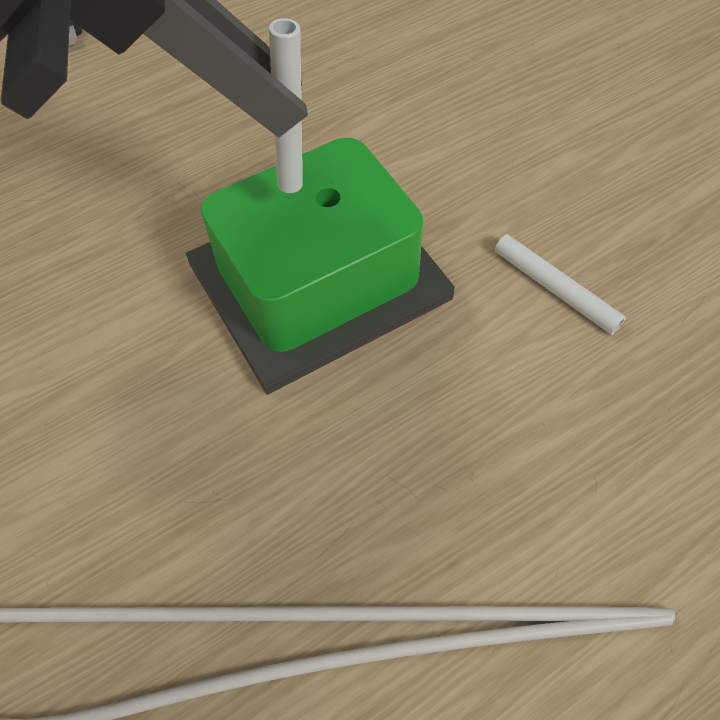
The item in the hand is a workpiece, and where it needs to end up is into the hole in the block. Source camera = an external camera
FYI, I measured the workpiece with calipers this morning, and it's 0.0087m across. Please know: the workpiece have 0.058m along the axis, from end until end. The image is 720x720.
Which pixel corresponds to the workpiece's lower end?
(289, 183)
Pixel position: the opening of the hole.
(328, 197)
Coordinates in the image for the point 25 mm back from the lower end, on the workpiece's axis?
(287, 124)
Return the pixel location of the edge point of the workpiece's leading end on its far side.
(288, 174)
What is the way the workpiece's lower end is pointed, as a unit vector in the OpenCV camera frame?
[-0.05, 0.54, 0.84]
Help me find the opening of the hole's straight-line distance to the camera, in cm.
27.3 cm
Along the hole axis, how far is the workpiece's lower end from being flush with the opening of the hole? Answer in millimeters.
14.8 mm
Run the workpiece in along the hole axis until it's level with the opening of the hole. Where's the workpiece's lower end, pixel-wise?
(294, 213)
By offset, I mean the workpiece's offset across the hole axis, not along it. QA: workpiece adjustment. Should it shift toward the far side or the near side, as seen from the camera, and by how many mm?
Far side, 5.6 mm
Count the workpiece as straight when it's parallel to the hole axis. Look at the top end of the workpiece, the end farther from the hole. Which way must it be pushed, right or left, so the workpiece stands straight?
Left
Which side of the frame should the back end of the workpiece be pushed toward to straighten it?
Left
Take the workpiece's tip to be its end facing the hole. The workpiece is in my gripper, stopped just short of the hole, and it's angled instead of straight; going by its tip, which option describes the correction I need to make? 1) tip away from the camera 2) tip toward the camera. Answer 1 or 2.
1
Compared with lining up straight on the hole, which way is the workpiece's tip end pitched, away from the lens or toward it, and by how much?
Toward the lens, 2°
